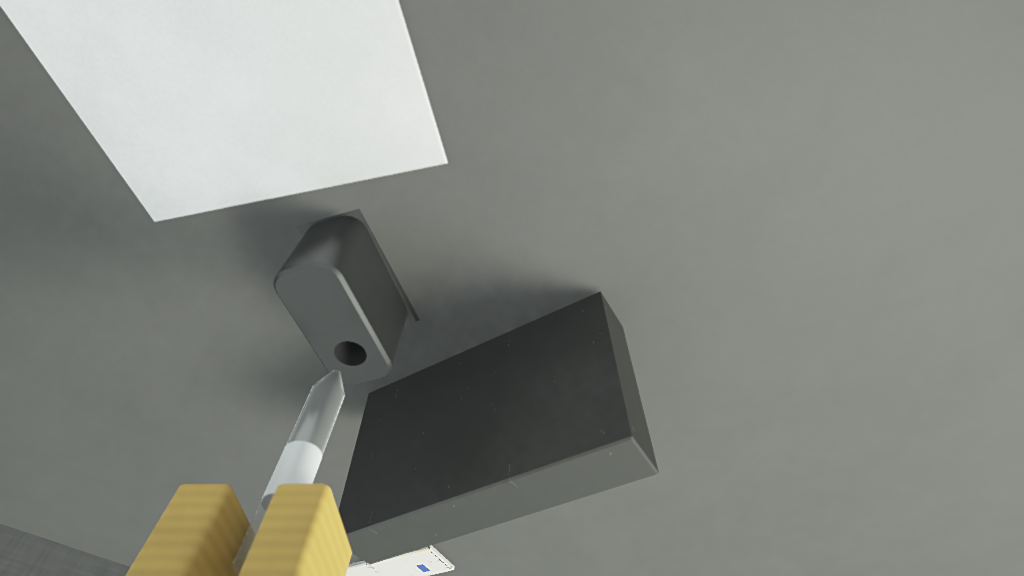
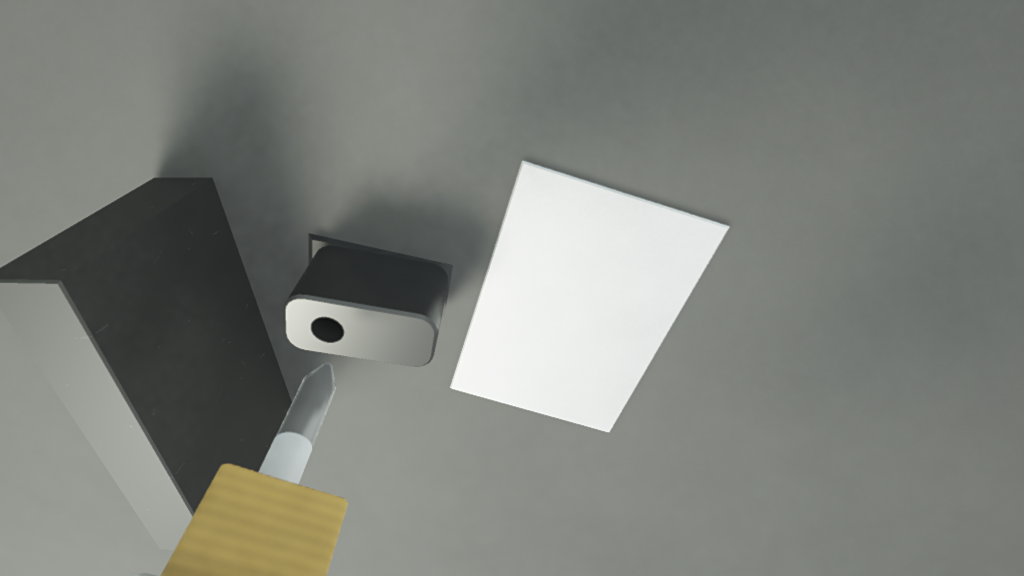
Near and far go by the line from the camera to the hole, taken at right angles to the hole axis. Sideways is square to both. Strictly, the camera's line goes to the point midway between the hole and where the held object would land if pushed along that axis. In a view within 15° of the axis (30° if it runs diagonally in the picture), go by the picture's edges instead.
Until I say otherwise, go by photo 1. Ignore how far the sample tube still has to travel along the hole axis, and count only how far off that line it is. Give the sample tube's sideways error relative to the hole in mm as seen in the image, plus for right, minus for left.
-1.7 mm
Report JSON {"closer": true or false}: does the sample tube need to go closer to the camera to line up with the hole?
{"closer": false}
